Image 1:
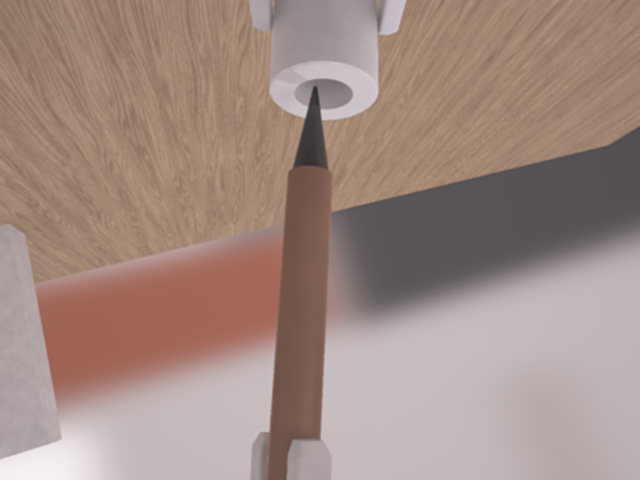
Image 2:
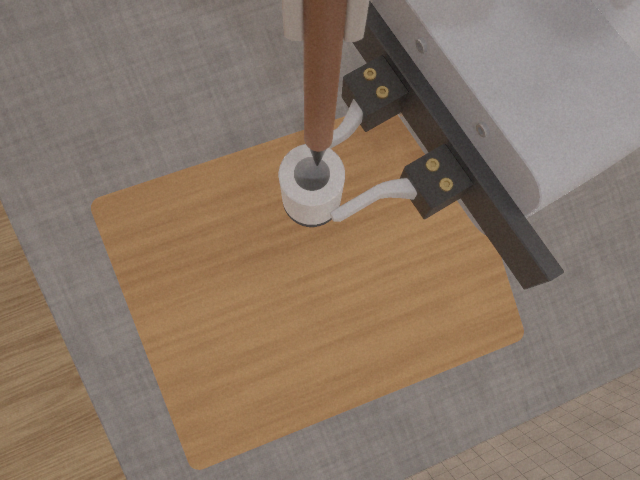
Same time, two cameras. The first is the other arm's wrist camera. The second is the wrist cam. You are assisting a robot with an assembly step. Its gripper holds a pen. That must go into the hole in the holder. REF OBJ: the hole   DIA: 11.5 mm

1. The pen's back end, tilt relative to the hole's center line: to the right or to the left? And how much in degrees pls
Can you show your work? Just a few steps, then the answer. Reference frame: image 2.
Leading end at (317, 164)
50 mm back along its center line: (321, 71)
If it were straight, that would be at (320, 78)
The difference has a component of 1.2 px to the right
At about 4.5 px/mm, that's 1.2 / 4.5 = 0.3 mm
Its back end leans asin(0.3 / 50) = 0° that way
So: 0 deg
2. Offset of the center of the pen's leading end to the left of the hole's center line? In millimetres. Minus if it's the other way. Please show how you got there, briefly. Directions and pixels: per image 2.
Leading end at (317, 164), hole at (311, 173)
Gap along the axis ≈ 0.2 mm
Pushed straight in, it lands at (317, 165)
Its miss has a component of 5.0 px to the right
Scale that way ≈ 3.17 px/mm
Offset = 5.0 / 3.17 = 1.6 mm
So: -1.6
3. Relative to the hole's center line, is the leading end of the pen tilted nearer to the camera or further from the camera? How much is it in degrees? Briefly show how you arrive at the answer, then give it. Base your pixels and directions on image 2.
If it were straight, the pen would be seen about 22° from end-on
It's seen about 24° from end-on
Its back end leans 24 - 22 = 2° further from the camera, so its leading end points nearer to the camera
So: 2 deg nearer
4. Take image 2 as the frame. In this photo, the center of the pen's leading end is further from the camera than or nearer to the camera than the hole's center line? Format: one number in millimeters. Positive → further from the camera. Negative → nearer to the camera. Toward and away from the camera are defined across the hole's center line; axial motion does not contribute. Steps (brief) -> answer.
Image 2: leading end at (317, 164), hole at (311, 173)
Image 1: leading end at (315, 87), hole at (323, 94)
Let g be the gap along the axis, d the offset away from image 2's camera, and s the offset to the right in image 2
s ≈ 1.6 mm
In image 2 it looks 2.8 mm out along the axis: 0.36 g + 0.93 d - 0.01 s = 2.8
In image 1 it looks -1.4 mm out along the axis: 0.86 g - 0.28 d - 0.42 s = -1.4
Solving: g = 0.1 mm, d = 3.0 mm
So: 3.0
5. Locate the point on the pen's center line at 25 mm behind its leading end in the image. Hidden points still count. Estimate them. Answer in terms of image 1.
(308, 212)
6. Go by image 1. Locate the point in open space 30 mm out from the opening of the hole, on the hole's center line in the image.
(320, 244)
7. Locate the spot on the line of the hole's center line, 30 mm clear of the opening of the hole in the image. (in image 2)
(312, 131)
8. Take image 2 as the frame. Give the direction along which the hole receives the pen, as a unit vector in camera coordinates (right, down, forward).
[-0.02, 0.24, 0.97]
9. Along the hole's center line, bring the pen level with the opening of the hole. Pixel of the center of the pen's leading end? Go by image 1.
(315, 86)
